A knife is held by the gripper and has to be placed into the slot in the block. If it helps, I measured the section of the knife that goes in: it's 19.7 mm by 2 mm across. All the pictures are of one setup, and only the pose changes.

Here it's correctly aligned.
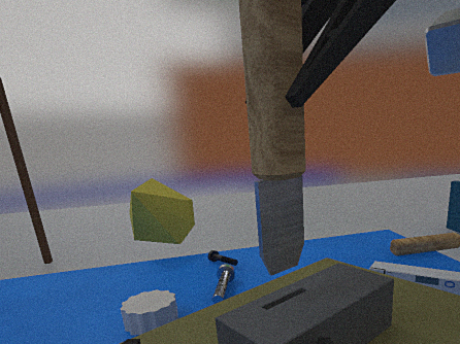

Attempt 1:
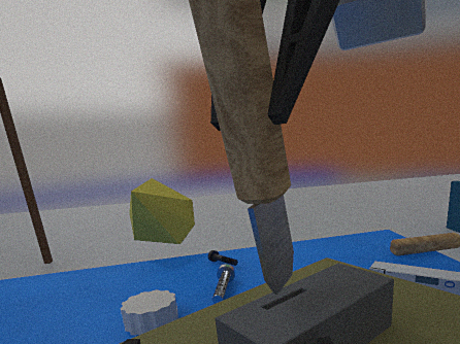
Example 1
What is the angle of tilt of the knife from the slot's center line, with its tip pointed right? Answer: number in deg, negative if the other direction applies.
7
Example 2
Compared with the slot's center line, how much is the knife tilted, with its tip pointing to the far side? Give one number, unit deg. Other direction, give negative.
8
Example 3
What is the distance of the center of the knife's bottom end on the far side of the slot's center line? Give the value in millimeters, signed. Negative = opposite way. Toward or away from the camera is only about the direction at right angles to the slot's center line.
-3.4
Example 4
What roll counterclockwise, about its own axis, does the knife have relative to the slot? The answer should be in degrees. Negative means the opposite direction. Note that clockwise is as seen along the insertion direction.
21
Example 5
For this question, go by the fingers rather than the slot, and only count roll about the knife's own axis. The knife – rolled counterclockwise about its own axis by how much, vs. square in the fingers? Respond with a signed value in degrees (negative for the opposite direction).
0
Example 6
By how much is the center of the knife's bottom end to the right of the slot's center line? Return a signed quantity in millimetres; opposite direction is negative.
-0.4

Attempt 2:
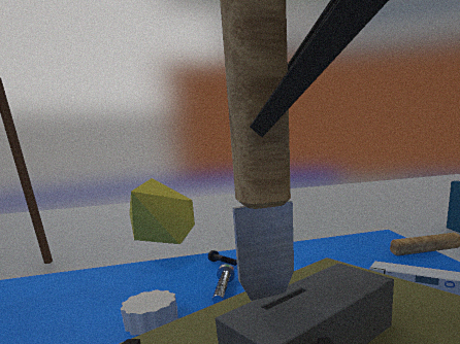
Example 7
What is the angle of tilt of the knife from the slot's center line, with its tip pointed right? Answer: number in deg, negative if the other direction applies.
-1
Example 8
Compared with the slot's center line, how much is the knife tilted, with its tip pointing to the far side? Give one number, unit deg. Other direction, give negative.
1
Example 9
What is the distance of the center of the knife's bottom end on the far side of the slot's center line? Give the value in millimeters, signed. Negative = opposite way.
-5.7
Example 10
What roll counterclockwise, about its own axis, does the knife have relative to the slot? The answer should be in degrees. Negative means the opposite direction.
-18
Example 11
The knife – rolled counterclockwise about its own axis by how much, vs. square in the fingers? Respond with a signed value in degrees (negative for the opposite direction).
18
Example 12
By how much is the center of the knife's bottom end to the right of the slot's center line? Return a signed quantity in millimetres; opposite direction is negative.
-6.2

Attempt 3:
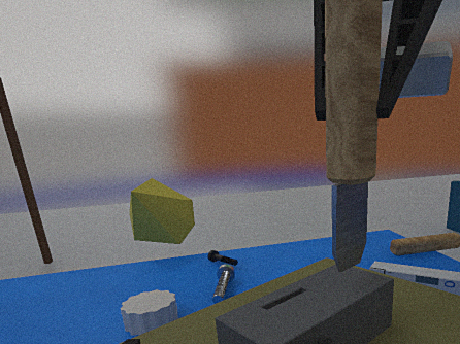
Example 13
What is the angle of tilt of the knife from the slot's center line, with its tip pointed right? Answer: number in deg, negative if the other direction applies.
0
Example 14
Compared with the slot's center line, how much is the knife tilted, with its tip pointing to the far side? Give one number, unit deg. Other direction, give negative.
0
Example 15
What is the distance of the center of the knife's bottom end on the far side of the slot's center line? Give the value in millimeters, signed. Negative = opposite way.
10.8
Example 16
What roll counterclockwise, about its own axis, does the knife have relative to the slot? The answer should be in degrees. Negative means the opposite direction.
2
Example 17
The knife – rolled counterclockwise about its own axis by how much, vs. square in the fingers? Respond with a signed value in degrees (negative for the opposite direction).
-25
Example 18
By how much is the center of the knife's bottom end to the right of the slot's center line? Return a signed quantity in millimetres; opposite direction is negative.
24.3

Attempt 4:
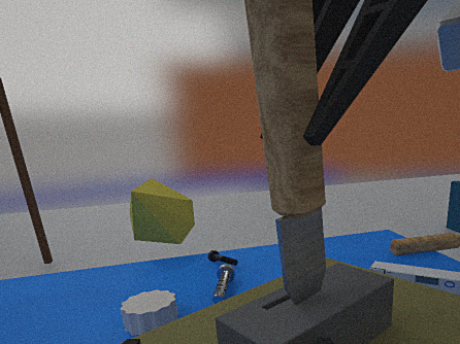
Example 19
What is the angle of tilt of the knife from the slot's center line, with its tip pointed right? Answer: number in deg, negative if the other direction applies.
4
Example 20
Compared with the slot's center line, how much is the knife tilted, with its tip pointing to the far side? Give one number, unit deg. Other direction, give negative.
4
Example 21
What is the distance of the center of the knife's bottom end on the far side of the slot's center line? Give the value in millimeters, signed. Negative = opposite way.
-1.9
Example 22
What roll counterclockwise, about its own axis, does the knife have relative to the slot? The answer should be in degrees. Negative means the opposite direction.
0
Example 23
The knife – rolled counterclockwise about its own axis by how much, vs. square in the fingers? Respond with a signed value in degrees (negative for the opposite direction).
0
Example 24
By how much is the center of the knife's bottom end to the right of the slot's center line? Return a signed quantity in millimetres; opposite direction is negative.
8.2

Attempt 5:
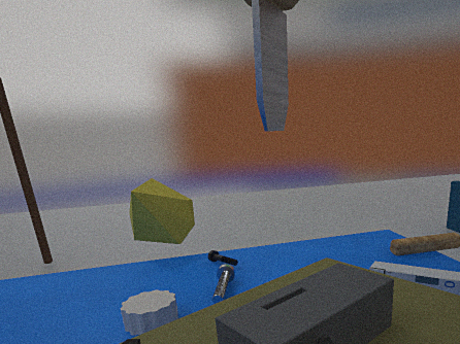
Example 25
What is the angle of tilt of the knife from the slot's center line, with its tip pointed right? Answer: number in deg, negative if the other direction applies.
-1
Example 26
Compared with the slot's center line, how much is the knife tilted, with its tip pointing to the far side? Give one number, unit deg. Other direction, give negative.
1
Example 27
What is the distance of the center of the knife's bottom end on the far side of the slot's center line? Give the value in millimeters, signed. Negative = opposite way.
-3.0
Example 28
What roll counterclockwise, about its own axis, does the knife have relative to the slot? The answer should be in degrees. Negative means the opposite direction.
26
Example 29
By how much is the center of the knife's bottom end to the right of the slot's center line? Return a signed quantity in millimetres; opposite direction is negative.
-0.7

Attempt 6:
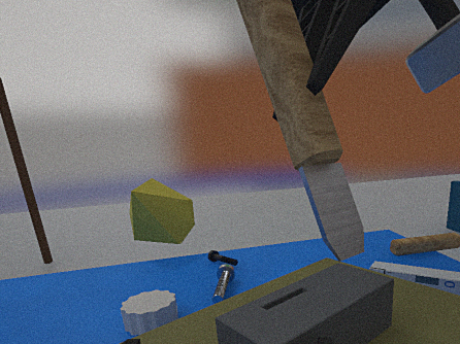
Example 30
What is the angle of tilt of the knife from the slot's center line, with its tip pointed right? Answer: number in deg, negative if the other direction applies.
18
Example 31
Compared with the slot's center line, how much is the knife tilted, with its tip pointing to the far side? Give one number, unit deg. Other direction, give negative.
-19
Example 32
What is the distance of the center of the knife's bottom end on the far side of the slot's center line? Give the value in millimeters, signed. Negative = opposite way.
-4.2
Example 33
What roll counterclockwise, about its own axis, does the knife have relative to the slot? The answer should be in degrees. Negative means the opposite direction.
0
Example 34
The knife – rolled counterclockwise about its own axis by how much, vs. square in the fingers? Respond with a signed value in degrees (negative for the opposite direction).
0
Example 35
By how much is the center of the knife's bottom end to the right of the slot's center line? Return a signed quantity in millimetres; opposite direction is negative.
23.6

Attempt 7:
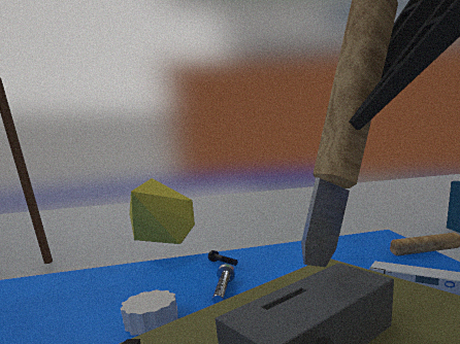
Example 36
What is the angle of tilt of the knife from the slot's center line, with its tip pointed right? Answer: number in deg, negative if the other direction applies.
-15
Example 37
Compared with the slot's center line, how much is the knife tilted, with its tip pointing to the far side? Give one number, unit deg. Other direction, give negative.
-16
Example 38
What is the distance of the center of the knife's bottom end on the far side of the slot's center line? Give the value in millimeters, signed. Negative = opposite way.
12.4
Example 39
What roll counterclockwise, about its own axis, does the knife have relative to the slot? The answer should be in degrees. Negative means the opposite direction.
0
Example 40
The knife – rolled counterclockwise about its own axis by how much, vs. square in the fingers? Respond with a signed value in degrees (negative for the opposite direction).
26
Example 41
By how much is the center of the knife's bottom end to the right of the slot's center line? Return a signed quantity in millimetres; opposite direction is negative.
11.6
